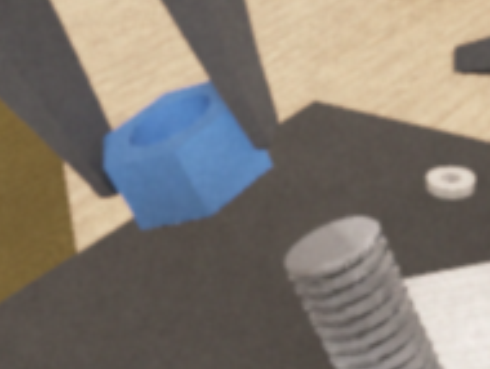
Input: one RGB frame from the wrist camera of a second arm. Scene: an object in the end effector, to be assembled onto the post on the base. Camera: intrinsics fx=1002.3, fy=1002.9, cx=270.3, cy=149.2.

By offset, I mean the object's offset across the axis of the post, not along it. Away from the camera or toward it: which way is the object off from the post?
away
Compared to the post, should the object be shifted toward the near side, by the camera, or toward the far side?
Toward the near side, 36.0 mm.
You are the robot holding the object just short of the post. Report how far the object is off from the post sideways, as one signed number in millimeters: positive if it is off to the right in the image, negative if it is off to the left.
-14.4 mm
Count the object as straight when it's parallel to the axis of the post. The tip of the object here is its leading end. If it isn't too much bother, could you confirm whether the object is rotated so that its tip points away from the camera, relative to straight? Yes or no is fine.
Yes
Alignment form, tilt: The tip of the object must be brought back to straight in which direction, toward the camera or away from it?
The tip must be brought back 9° toward the camera.
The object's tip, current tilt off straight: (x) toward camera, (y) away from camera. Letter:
y
